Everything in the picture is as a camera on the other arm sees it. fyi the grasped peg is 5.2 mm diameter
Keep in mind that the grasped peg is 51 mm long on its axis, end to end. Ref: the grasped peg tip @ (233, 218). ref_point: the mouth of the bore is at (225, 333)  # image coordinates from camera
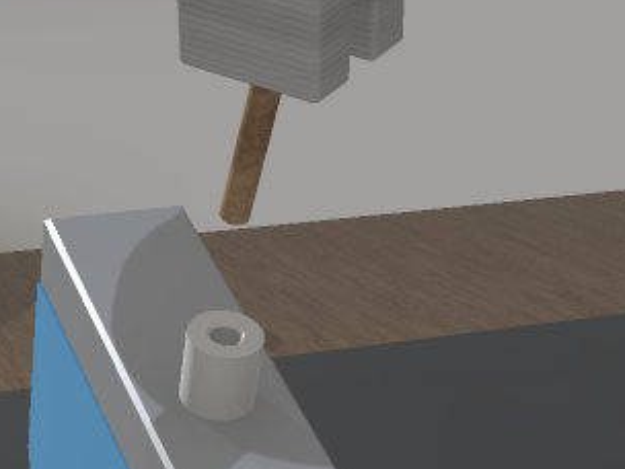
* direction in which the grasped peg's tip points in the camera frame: [-0.24, 0.78, 0.58]
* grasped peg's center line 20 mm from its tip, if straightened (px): (247, 115)
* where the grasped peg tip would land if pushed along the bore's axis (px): (218, 329)
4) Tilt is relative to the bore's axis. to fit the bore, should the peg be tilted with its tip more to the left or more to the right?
right
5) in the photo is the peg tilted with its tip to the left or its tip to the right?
left
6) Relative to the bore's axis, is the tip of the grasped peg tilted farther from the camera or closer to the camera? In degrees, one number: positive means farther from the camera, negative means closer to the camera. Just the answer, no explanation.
-2
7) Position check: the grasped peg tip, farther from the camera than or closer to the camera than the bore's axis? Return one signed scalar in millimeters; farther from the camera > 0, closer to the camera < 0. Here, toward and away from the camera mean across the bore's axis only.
0.8
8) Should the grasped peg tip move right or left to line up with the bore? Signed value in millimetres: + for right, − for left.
1.3
